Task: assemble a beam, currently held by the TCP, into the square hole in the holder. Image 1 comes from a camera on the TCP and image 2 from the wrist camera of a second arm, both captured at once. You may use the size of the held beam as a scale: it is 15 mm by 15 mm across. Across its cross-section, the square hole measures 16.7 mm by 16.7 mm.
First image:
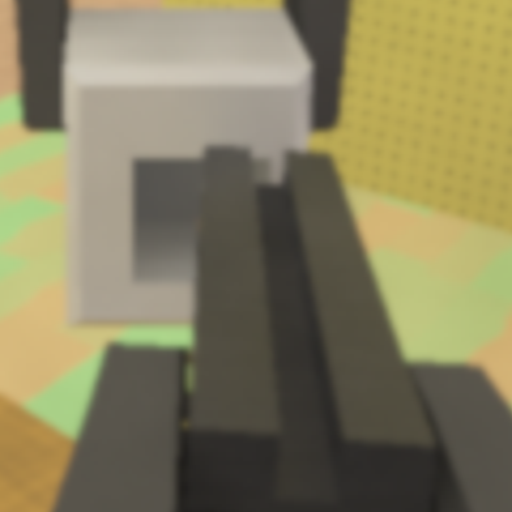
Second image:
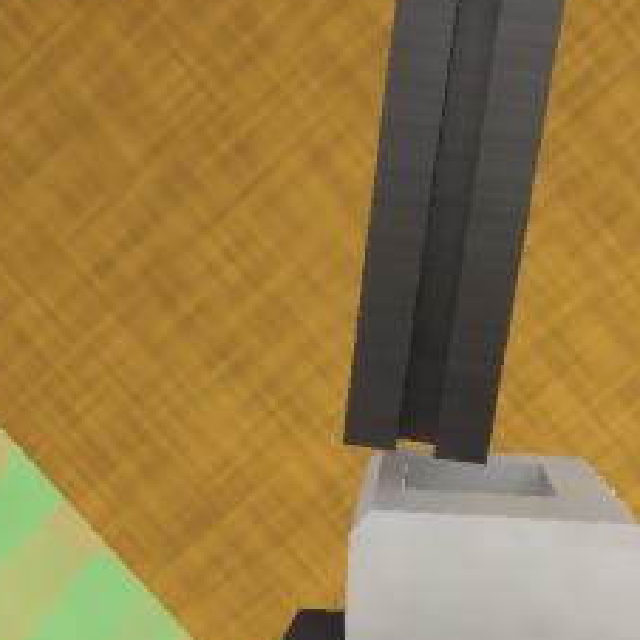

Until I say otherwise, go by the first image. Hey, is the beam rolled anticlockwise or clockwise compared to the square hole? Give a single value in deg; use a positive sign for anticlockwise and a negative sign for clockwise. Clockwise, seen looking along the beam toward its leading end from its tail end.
-3
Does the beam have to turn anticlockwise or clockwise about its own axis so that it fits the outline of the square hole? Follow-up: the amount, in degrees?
anticlockwise, 3°
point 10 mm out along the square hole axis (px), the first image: [206, 256]
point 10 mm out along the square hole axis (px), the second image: [482, 389]
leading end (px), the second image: [418, 432]
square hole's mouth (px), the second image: [476, 474]
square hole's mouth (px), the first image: [200, 221]
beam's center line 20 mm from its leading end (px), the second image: [445, 252]
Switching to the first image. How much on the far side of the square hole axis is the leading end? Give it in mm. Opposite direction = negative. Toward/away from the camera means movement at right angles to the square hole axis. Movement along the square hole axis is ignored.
-2
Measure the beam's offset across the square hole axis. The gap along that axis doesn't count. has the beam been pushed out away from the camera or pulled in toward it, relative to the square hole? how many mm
pulled in toward the camera, 2 mm
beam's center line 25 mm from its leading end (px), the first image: [271, 278]
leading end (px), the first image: [263, 210]
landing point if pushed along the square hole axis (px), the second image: [416, 479]
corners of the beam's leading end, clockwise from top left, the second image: [360, 404], [485, 423], [486, 465], [342, 443]
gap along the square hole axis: 5 mm
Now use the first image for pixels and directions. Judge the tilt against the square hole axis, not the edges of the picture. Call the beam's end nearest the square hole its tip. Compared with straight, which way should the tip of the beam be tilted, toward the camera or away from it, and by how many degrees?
Toward the camera, 8°
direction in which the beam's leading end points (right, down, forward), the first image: [0.04, -0.15, 0.99]
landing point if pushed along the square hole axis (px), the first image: [258, 193]
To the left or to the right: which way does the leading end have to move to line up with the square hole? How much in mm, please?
left, 8 mm
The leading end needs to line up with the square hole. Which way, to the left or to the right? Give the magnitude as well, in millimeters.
left, 8 mm
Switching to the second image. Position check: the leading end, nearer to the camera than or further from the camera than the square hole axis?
nearer
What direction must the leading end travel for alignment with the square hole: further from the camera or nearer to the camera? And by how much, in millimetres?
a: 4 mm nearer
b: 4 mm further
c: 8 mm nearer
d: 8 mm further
b
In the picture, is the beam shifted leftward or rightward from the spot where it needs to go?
It's shifted leftward.
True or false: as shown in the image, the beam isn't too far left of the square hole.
False
